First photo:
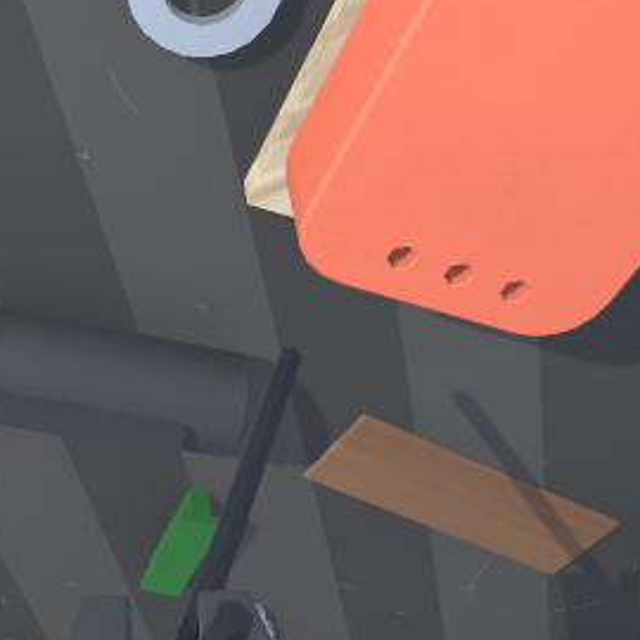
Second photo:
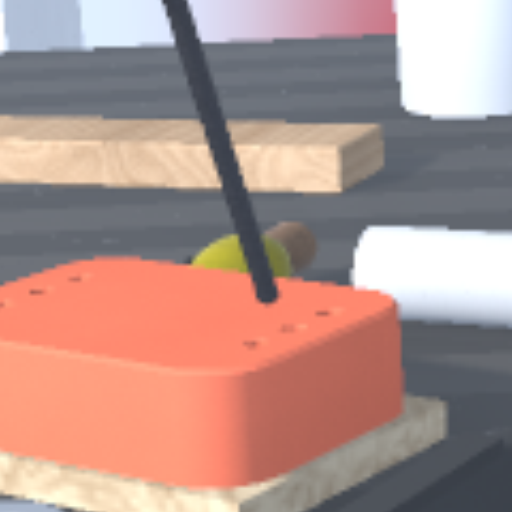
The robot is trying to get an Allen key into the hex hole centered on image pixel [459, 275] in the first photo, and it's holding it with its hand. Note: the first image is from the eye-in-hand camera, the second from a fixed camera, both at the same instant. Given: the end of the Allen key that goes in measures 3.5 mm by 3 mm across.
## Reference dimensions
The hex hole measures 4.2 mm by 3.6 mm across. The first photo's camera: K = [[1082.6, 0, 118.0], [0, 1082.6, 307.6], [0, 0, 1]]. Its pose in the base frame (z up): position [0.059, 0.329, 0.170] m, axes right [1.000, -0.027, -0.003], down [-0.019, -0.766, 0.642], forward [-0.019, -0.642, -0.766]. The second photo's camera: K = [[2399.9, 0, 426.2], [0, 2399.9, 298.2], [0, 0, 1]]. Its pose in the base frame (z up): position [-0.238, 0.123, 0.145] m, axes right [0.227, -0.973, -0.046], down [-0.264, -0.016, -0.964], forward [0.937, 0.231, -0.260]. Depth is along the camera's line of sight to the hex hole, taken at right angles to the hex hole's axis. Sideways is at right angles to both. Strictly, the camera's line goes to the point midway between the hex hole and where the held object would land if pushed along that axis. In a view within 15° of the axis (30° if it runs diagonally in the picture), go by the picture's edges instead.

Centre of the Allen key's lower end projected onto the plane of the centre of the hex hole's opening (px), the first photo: (281, 302)
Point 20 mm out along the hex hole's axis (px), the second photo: (286, 202)
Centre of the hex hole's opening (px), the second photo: (293, 327)
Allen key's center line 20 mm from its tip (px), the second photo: (231, 180)
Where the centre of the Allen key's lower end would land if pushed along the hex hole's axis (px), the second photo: (274, 377)
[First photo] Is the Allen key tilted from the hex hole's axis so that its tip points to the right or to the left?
Right
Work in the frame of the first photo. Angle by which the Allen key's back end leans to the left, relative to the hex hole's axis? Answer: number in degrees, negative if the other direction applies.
+15
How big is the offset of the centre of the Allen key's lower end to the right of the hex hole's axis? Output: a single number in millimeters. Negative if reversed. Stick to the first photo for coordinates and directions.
-26.0
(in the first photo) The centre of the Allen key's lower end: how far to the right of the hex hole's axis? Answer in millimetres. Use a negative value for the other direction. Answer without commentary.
-26.0
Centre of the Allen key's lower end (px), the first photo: (290, 355)
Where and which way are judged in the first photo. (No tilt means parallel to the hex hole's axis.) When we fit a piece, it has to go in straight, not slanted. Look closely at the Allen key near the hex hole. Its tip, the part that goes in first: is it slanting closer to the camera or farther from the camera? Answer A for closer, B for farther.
B
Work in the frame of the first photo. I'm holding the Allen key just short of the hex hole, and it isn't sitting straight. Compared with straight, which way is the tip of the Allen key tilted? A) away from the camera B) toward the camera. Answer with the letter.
A
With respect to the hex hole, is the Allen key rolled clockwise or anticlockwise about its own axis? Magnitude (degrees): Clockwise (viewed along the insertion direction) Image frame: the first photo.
Hard to tell from this view: somewhere between 15° clockwise and 17° anticlockwise. A closer look or another angle would help.
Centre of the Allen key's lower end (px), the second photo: (269, 299)
